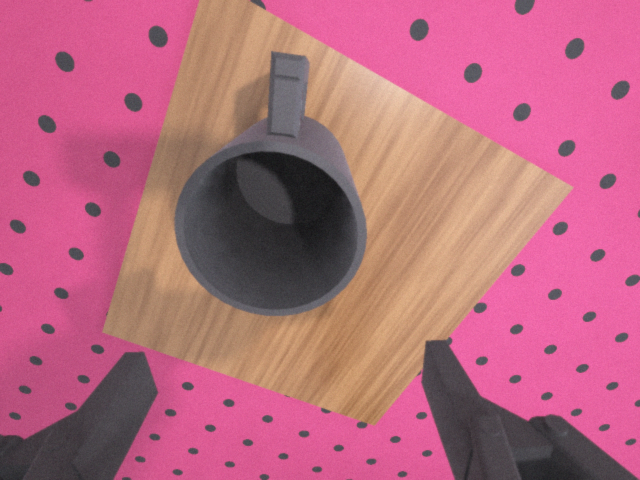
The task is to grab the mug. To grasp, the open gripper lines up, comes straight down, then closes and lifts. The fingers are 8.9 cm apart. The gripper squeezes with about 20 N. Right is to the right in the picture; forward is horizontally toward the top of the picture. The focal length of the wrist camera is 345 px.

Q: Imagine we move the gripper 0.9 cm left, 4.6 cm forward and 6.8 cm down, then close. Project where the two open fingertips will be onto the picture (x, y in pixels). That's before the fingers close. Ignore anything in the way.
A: [175, 181] and [374, 171]

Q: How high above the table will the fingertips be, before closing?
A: 6.8 cm

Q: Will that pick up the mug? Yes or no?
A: Yes
